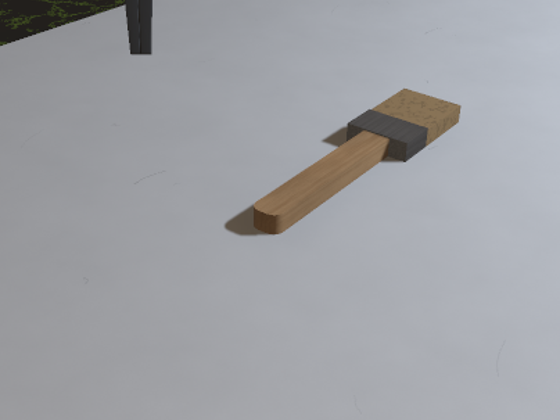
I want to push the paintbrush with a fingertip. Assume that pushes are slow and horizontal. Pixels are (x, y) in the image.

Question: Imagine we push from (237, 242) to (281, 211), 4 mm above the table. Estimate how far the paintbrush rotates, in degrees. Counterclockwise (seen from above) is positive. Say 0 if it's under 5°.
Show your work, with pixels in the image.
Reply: In the image, it goes mostly right.
The center of mass is at (372, 145).
The push's line passes through the center of mass.
Pushing right, through the center of mass, slides it with almost no turn.
Answer: 0
